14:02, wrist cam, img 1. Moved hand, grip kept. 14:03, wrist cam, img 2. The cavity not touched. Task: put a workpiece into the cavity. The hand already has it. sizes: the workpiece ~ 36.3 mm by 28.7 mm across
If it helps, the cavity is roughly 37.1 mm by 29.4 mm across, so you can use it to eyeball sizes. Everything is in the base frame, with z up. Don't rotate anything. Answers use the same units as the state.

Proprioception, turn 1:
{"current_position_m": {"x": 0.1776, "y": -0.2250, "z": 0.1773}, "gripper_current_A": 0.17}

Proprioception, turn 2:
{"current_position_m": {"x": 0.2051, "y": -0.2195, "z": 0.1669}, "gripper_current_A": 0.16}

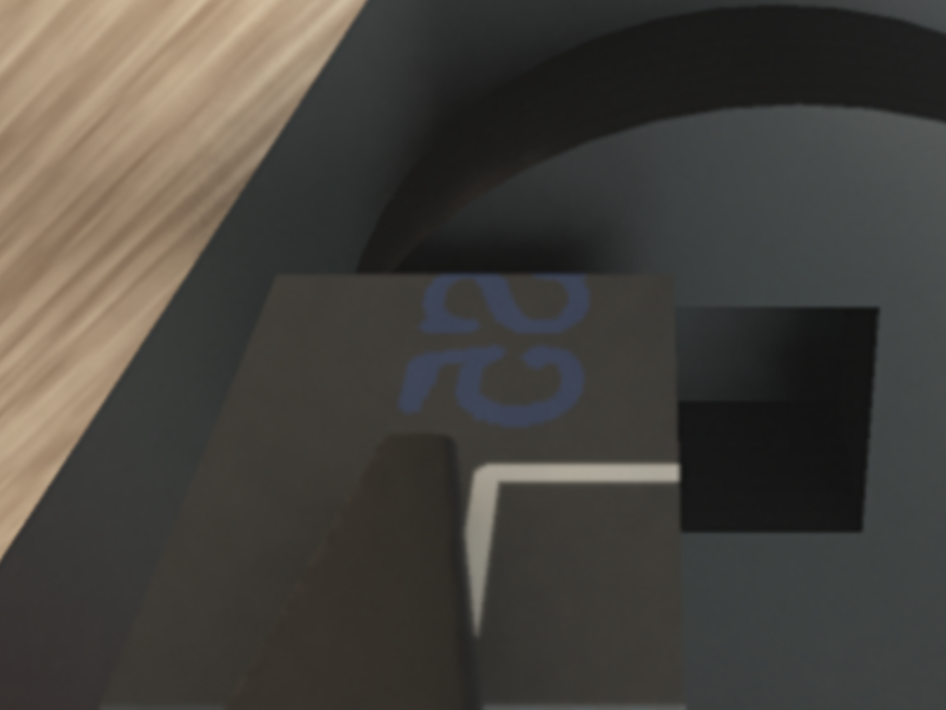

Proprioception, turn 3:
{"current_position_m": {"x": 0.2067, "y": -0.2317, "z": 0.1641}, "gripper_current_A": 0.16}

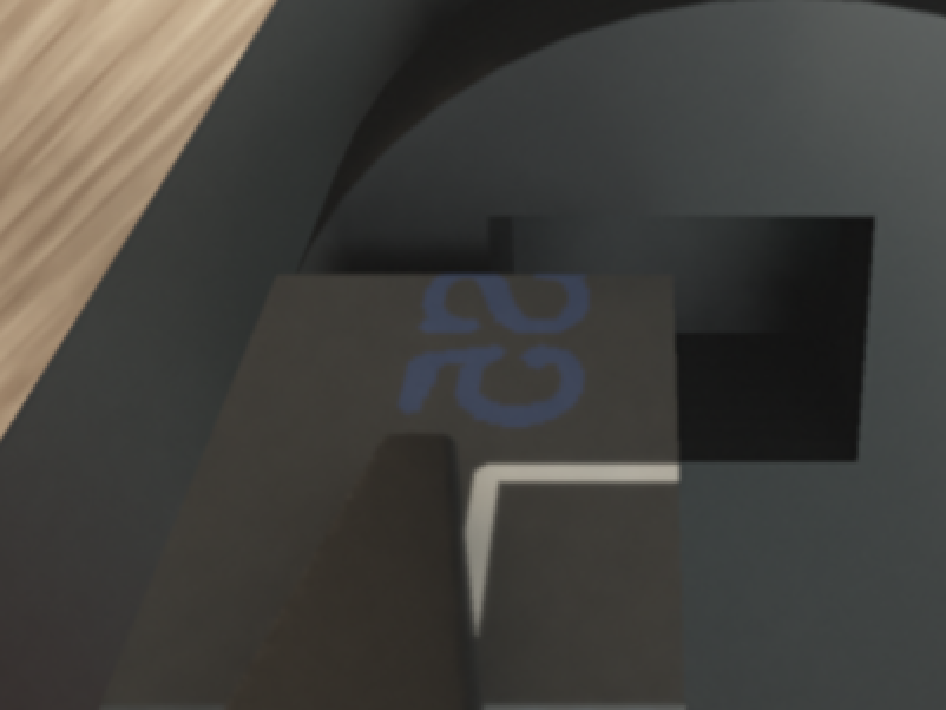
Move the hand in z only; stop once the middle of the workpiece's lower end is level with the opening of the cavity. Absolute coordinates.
{"x": 0.2067, "y": -0.2317, "z": 0.1577}
